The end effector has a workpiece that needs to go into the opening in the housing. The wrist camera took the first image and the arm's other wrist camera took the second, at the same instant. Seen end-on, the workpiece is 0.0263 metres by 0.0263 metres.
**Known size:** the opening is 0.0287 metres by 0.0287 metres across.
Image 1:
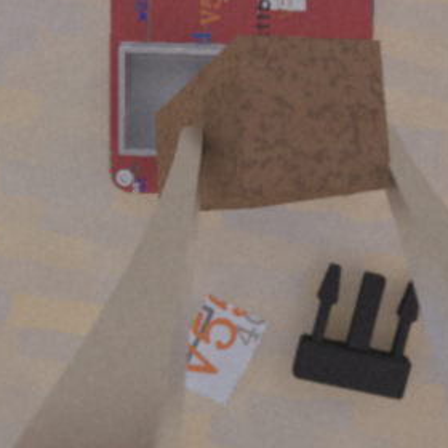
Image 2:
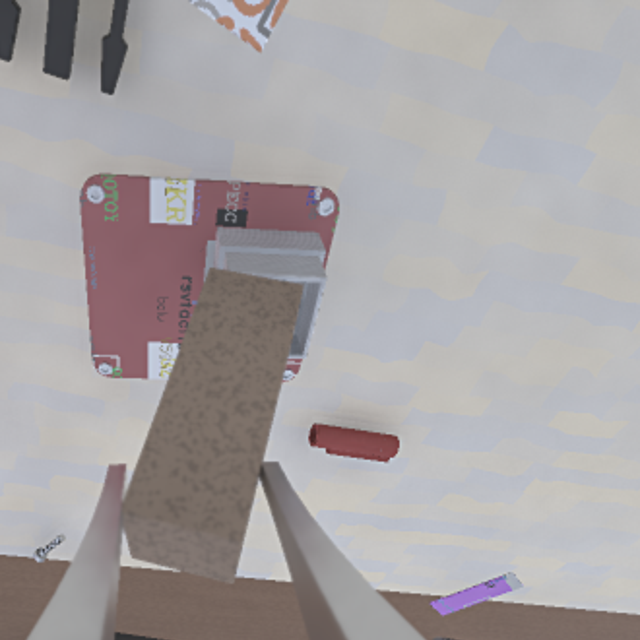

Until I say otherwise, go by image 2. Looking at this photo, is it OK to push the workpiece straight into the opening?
Not yet. Swing the workpiece's tail end 20° right and 8° closer to the camera, pivoting on its tip. Twist it 2° clockwise, as seen from its tail end. Move the workpiece 4.7 mm right and 17.7 mm farther from the camera. Then push it straight in.
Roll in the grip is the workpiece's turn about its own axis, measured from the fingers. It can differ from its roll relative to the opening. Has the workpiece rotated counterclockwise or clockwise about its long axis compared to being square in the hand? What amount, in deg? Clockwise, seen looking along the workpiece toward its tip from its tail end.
counterclockwise, 2°
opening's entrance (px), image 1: (173, 102)
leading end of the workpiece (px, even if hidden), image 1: (205, 162)
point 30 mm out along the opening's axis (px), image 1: (163, 107)
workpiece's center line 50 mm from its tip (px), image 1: (264, 136)
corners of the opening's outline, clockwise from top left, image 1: (124, 52), (223, 54), (221, 151), (124, 149)
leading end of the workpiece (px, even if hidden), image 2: (252, 310)
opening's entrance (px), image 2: (270, 319)
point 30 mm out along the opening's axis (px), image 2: (282, 373)
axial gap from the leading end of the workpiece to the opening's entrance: 19.9 mm
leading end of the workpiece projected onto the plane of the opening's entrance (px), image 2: (245, 276)
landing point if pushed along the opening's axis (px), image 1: (208, 153)
